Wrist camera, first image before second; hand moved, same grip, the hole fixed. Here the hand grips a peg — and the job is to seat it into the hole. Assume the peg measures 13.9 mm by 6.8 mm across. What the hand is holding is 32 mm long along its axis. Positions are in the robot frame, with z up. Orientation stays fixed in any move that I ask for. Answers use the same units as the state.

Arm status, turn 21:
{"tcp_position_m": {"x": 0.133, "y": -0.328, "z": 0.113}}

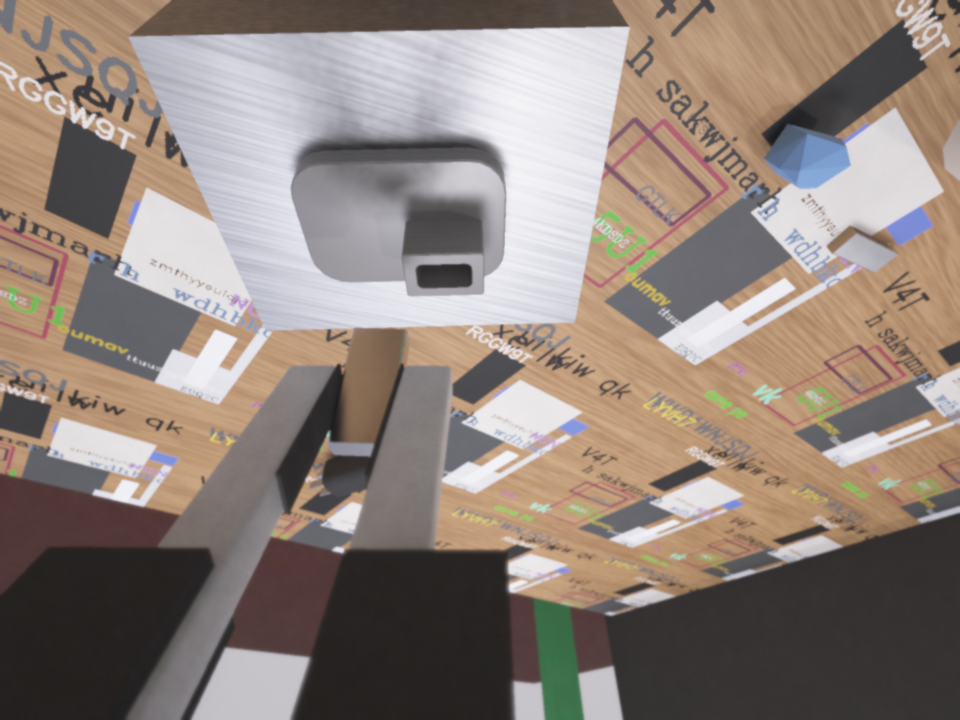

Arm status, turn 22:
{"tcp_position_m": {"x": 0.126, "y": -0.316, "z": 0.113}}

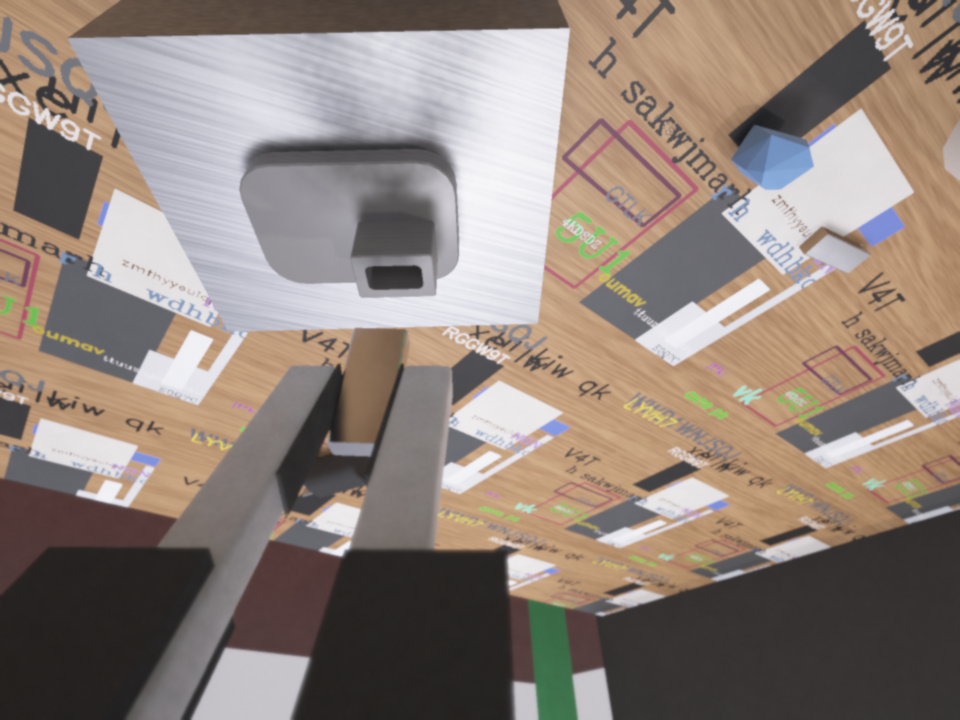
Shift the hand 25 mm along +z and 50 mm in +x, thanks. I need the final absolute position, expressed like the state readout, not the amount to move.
{"x": 0.176, "y": -0.316, "z": 0.138}
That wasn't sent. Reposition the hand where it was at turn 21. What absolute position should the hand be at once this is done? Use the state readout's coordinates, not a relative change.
{"x": 0.133, "y": -0.328, "z": 0.113}
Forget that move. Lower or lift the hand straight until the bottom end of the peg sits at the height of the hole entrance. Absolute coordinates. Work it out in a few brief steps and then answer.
Now at {"x": 0.126, "y": -0.316, "z": 0.113}
Move by {"x": 0.000, "y": 0.000, "z": -0.021}
x: 0.126 + 0.000 = 0.126
y: -0.316 + 0.000 = -0.316
z: 0.113 - 0.021 = 0.092
Answer: {"x": 0.126, "y": -0.316, "z": 0.092}
